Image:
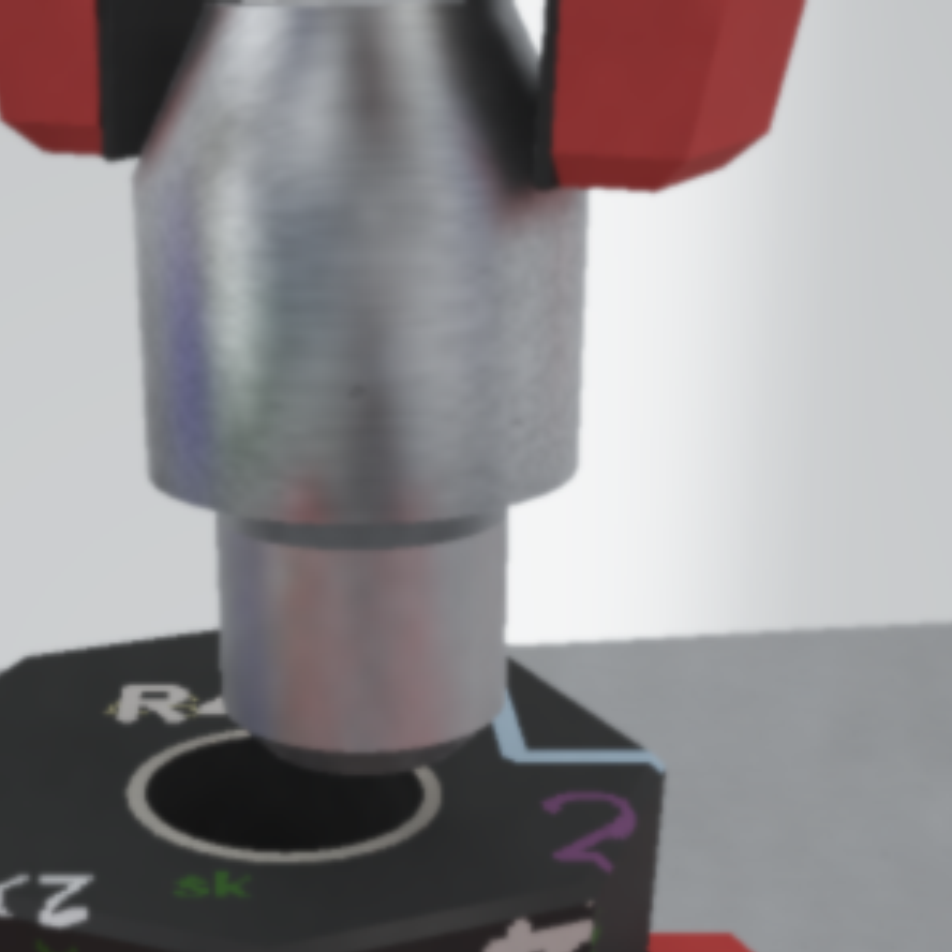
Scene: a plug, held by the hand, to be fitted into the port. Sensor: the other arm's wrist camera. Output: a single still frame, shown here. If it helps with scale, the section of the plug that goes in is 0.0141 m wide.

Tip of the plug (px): (363, 735)
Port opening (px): (284, 790)
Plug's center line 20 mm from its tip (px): (360, 336)
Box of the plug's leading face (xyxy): [267, 700, 461, 775]
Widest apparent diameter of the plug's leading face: 195 px
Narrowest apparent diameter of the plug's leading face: 75 px
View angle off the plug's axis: 67°
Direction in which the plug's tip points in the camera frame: [0.03, 0.92, 0.40]
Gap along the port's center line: 4.1 mm
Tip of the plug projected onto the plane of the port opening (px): (361, 808)
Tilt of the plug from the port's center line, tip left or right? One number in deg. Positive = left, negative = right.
-2
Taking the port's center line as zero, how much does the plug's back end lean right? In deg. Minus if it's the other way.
-2
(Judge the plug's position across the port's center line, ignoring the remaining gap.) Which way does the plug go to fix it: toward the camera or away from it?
Away from the camera, 2.1 mm.
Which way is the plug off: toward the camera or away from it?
Toward the camera, 2.1 mm.
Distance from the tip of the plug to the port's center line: 4.6 mm
